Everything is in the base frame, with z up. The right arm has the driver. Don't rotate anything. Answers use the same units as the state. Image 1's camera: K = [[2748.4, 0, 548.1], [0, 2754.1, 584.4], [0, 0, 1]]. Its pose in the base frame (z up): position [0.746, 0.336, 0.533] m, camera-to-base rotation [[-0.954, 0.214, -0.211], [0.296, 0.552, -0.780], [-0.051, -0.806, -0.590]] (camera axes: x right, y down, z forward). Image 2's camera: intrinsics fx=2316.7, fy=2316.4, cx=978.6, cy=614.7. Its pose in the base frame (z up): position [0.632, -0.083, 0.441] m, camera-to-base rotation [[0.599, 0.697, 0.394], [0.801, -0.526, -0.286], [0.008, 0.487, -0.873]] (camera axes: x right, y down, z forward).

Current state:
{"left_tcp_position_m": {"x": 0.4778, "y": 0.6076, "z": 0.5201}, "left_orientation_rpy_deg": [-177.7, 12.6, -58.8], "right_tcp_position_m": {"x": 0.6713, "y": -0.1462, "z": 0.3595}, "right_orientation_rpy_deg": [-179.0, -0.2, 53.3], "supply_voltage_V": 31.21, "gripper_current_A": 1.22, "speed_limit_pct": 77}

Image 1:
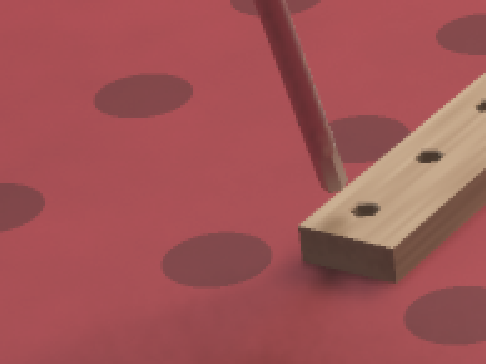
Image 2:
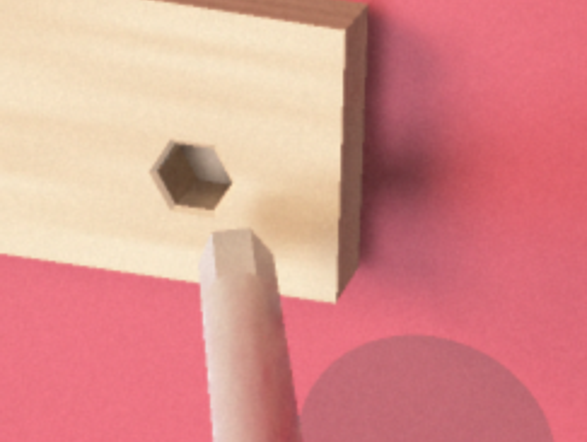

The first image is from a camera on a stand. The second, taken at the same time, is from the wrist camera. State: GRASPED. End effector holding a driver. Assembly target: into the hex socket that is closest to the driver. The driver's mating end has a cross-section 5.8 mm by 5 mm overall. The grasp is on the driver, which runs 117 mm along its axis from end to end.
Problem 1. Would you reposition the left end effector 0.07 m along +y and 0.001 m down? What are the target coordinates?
{"x": 0.4778, "y": 0.6776, "z": 0.5191}

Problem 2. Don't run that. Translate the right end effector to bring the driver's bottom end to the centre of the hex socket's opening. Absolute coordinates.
{"x": 0.6652, "y": -0.1479, "z": 0.3517}
